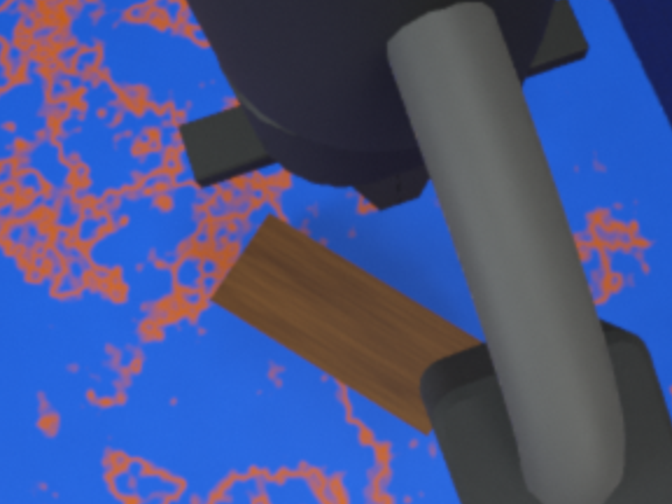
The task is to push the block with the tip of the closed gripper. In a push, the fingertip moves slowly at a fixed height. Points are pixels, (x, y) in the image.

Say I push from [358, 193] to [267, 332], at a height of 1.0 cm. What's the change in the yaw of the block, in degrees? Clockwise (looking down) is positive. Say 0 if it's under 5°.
-44
